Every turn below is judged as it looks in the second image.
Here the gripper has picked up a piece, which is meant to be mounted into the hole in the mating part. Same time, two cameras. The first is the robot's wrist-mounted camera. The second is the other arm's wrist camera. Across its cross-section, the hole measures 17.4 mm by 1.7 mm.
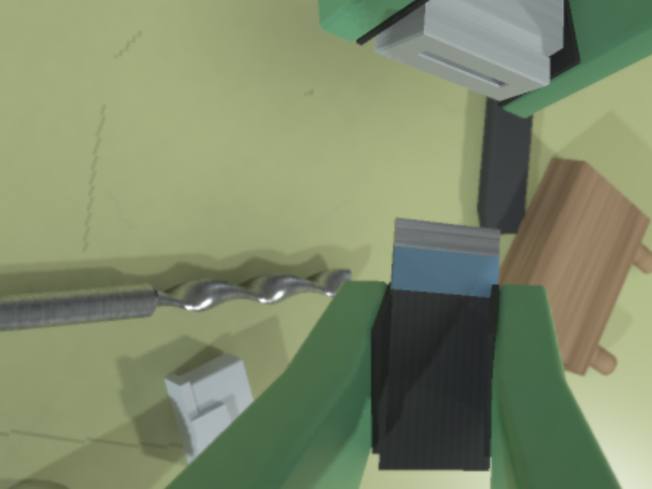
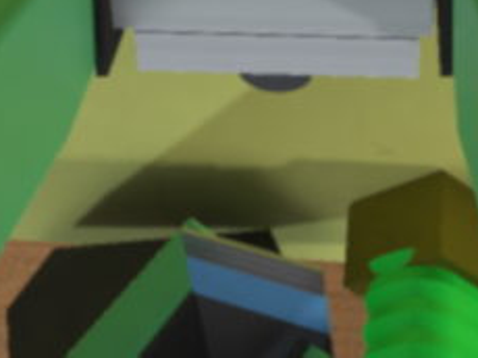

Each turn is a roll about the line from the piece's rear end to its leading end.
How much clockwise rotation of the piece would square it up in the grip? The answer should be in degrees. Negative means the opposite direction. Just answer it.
28
